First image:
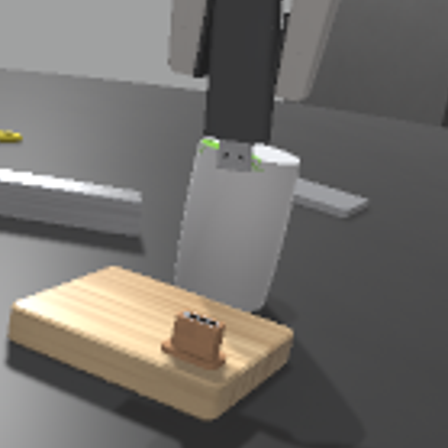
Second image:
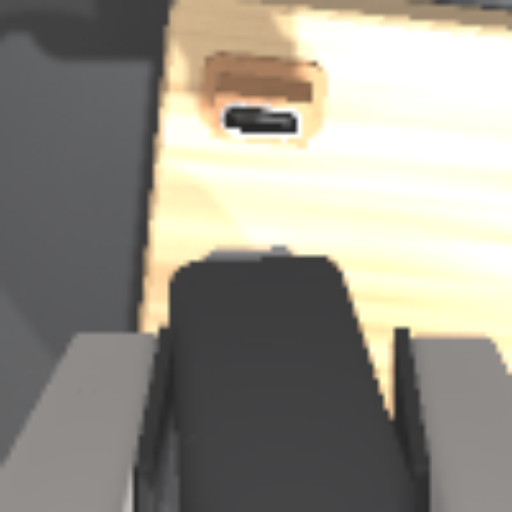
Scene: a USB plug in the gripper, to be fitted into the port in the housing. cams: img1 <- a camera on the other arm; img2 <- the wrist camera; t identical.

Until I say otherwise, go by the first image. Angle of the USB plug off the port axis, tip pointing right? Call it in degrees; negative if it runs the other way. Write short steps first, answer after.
Tip at [233, 170]
30 mm back along its center line: [245, 39]
If it were straight, that would be at [259, 41]
The difference has a component of 14.9 px left
At about 4.46 px/mm, that's 14.9 / 4.46 = 3.3 mm
Its rear end leans asin(3.3 / 30) = 6° that way, so its tip points right
Answer: 6

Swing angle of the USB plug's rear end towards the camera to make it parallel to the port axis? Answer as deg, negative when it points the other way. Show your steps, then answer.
If it were straight, the USB plug would be seen about 79° from end-on
It's seen about 81° from end-on
Its rear end leans 81 - 79 = 2° away from the camera, so its tip points towards the camera
Answer: 2

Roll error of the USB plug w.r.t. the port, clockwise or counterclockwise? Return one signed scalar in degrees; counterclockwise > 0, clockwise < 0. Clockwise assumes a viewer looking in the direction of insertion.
5

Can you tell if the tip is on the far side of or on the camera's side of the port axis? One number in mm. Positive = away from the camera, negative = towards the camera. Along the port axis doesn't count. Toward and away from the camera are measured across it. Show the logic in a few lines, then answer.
The first image: tip at [233, 170], port at [201, 319]
The second image: tip at [249, 259], port at [261, 121]
Let g be the gap along the axis, d the offset away from the first image's camera, and s the offset to the right in the first image
s ≈ 0.1 mm
In the first image it looks 35.0 mm out along the axis: 0.94 g + 0.33 d = 35.0
In the second image it looks 12.5 mm out along the axis: 0.35 g + 0.89 d + 0.29 s = 12.5
Solving: g = 37.5 mm, d = -0.7 mm
Answer: -0.7
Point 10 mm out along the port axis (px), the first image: [209, 280]
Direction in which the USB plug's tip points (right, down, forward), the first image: [-0.05, 0.94, 0.35]
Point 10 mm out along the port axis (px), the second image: [259, 153]
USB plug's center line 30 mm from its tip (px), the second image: [285, 445]
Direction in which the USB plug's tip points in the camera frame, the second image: [-0.12, -0.23, 0.97]
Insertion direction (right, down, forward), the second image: [-0.01, -0.23, 0.97]
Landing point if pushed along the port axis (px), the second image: [259, 115]
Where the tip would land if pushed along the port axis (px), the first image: [201, 320]

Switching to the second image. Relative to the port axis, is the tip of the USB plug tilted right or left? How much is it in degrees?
Left, 6°

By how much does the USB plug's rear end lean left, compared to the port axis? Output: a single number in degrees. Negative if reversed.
-6
